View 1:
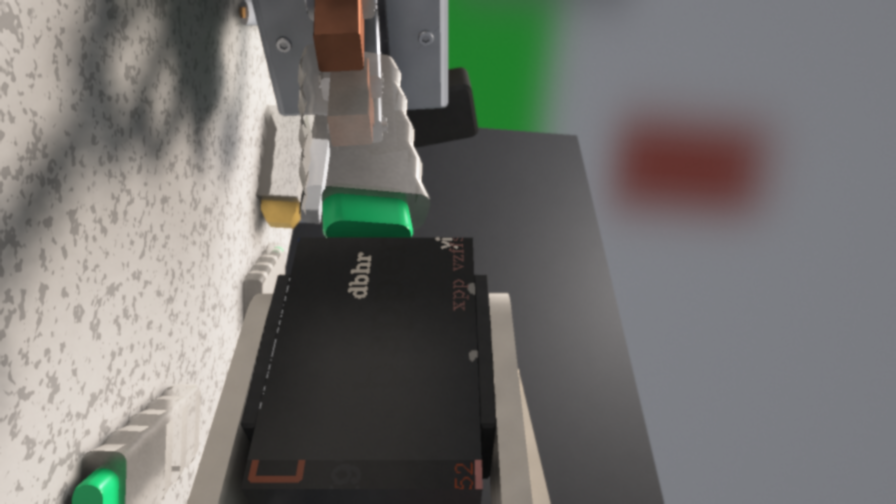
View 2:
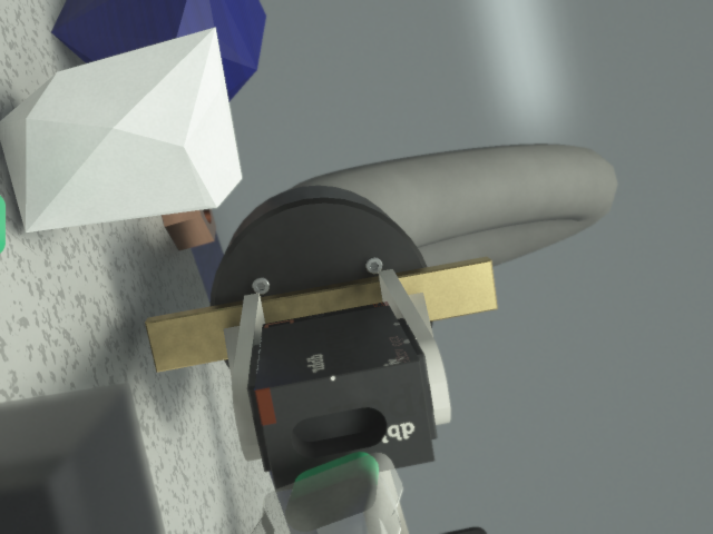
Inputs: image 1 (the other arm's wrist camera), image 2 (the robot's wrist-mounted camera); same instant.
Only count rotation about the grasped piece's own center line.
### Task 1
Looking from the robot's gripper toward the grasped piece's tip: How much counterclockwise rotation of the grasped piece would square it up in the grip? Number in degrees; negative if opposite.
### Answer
-15
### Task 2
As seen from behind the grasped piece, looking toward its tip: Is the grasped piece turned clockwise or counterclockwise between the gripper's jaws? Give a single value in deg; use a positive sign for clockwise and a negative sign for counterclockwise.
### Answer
-15
